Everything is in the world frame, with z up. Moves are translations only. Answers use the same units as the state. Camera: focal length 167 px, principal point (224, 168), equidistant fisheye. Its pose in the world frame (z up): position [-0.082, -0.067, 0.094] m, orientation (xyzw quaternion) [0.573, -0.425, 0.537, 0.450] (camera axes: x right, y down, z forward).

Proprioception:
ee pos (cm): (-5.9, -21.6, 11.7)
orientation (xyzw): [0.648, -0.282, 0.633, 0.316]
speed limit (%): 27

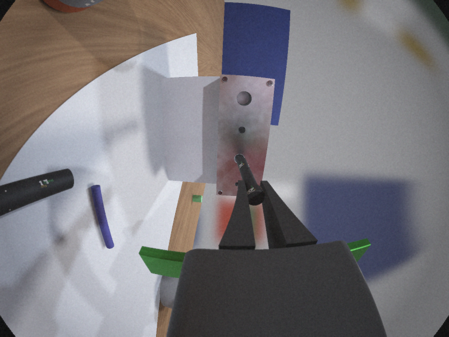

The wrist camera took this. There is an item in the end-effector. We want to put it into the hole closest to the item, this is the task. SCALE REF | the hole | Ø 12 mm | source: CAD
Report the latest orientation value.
[0.648, -0.282, 0.633, 0.316]

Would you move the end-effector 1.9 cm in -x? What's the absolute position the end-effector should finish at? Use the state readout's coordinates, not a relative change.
(-7.8, -21.6, 11.7)
